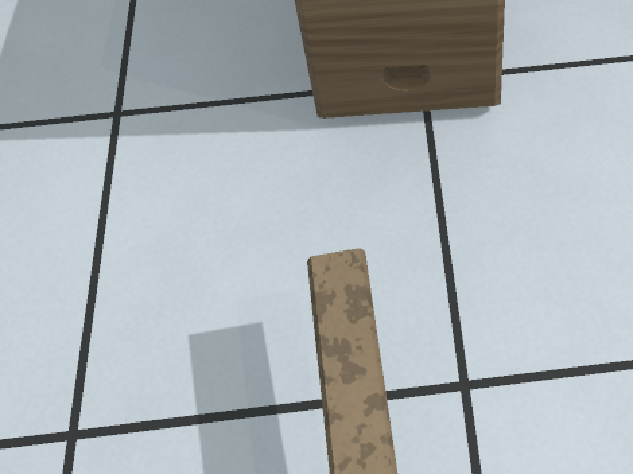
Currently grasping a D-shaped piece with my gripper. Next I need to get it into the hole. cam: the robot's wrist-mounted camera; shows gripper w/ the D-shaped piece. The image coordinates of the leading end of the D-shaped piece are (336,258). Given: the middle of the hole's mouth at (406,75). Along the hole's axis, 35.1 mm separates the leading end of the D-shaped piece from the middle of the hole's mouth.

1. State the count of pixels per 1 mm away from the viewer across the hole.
3.8
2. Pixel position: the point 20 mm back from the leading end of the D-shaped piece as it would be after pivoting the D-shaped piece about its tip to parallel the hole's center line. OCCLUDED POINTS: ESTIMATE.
(336,411)
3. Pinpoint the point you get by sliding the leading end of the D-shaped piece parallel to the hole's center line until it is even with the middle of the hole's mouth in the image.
(337,57)
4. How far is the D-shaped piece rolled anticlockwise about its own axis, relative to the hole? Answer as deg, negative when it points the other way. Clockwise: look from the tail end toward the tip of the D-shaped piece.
-2
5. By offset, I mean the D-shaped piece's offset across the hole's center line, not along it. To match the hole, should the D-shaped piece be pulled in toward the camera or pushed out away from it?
Pushed out
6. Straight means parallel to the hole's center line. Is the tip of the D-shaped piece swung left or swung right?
It's swung left.
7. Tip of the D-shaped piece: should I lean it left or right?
Right.
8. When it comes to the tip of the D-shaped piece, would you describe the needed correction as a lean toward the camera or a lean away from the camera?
Away
